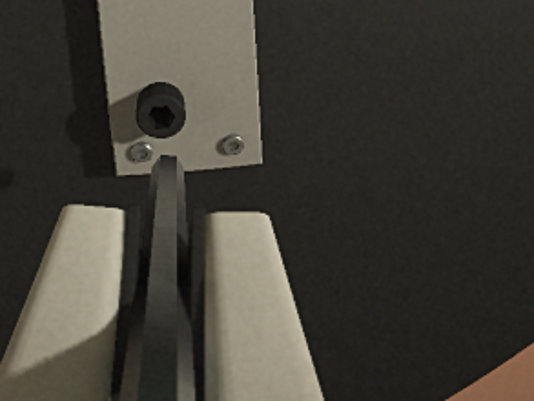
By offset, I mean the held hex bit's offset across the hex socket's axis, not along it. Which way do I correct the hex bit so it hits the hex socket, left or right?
left
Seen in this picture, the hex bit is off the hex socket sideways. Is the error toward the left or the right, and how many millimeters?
Toward the right, 1 mm
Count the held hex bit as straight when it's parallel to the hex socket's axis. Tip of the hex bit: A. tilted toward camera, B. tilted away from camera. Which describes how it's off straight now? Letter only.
B
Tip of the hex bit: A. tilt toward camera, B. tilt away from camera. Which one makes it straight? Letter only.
A
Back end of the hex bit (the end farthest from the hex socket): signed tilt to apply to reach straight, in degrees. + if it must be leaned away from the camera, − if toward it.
12°
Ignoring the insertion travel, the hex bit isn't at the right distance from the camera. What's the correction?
Bring it closer to the camera.
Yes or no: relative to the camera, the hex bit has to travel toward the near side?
Yes
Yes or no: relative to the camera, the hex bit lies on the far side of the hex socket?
Yes
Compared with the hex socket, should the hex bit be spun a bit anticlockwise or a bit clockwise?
anticlockwise
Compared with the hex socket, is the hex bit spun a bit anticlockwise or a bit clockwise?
clockwise
